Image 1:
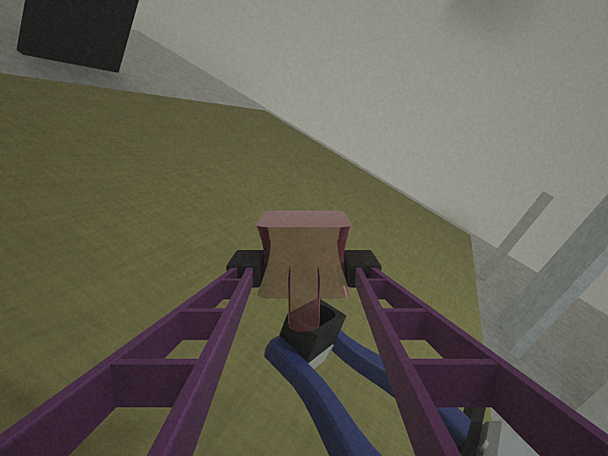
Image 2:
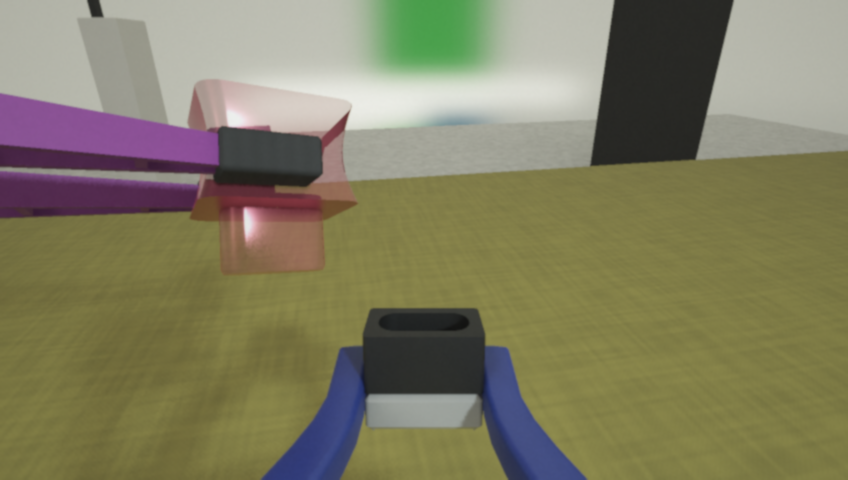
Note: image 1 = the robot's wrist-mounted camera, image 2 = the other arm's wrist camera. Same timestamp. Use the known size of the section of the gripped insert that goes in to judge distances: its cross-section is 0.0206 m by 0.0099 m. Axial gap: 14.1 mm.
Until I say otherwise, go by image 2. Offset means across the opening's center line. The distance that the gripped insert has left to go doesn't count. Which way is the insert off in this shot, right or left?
It's off to the left.
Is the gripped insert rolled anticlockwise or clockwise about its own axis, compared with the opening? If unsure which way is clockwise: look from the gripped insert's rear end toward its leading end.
Anticlockwise
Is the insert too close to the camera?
Yes.
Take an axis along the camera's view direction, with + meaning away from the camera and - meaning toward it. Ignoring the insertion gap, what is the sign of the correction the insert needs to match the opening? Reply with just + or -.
+
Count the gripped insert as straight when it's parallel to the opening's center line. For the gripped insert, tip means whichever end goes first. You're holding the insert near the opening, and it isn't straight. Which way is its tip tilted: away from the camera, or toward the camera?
toward
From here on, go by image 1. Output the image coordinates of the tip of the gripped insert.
(303, 318)
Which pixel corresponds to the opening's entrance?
(318, 315)
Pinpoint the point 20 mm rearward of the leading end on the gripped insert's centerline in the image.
(303, 259)
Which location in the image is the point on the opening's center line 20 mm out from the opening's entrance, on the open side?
(334, 274)
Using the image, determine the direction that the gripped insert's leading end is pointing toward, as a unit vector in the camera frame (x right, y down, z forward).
[0.00, 0.98, 0.20]
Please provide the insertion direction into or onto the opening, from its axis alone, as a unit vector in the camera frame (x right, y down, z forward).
[-0.32, 0.90, 0.30]
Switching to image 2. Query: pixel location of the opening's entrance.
(423, 321)
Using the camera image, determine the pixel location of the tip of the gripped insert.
(275, 272)
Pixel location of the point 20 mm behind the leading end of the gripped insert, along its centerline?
(271, 178)
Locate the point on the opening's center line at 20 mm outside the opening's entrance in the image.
(423, 237)
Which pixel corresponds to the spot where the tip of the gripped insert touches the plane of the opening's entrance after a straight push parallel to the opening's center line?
(280, 334)
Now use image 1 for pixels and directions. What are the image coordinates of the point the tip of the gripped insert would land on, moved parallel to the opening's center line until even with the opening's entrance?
(290, 352)
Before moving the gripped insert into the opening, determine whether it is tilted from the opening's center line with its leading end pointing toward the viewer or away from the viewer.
Toward
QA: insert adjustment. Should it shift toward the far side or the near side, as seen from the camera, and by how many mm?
Far side, 31.3 mm
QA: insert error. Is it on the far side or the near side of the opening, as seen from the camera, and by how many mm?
Near side, 31.3 mm
